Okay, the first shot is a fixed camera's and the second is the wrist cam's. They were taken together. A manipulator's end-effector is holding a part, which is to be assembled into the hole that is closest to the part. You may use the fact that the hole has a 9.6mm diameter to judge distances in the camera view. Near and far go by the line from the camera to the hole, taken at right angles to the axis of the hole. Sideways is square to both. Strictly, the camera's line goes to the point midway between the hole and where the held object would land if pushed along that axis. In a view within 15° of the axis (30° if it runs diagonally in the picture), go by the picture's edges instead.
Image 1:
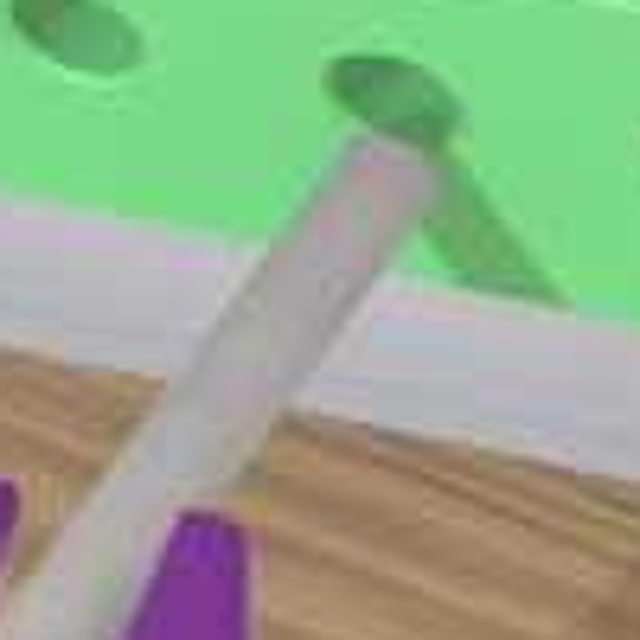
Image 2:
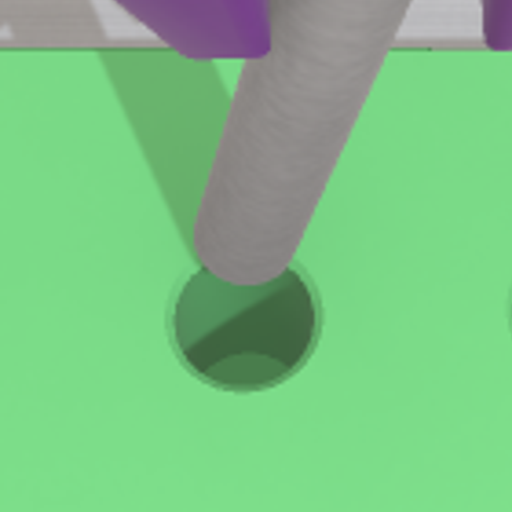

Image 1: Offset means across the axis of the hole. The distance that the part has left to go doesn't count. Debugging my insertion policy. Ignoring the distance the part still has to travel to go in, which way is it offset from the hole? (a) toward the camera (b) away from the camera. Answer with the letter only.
b
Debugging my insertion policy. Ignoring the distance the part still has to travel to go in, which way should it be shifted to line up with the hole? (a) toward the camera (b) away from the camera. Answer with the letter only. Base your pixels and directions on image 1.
a
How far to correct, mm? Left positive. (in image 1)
2 mm
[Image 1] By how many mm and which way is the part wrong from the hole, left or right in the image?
2 mm right
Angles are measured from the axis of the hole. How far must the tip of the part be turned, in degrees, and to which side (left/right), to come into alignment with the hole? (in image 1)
8 degrees, left
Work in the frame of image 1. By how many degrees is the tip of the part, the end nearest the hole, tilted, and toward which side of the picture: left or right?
8° to the right
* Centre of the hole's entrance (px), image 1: [394, 104]
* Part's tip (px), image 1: [392, 168]
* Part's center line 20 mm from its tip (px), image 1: [240, 379]
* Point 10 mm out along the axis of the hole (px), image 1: [339, 213]
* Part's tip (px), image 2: [245, 235]
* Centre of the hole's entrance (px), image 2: [244, 315]
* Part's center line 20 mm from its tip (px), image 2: [292, 113]
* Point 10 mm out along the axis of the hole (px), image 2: [242, 264]
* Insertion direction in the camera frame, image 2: [-0.07, 0.45, 0.89]
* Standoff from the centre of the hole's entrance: 2 mm
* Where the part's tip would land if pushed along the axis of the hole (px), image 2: [245, 244]
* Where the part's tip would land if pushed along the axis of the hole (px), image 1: [402, 150]
